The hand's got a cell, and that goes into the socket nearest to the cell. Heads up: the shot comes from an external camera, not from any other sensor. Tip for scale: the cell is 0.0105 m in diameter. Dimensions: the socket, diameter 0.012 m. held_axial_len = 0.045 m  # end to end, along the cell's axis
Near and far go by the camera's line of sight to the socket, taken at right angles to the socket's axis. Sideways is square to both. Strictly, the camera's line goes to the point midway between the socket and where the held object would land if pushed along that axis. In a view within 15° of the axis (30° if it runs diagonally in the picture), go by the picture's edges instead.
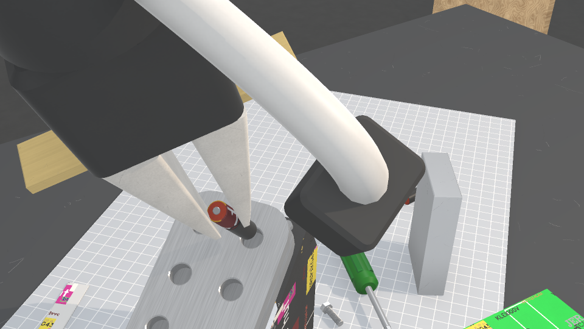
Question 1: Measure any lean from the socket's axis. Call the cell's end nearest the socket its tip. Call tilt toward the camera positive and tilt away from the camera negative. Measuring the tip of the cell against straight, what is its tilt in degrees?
-6°

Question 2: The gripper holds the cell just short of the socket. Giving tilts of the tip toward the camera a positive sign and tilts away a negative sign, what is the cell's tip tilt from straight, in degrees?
-6°

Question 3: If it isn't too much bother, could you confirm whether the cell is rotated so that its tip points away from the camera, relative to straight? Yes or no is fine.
Yes

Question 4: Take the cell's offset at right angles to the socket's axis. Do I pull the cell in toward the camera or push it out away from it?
Pull it in toward the camera, 1.2 mm.

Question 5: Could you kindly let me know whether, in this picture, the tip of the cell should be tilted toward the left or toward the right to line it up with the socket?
The tip should be tilted toward the left.

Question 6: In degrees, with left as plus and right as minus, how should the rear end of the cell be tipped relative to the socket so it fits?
-10°

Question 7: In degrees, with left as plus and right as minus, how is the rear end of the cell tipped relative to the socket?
+10°
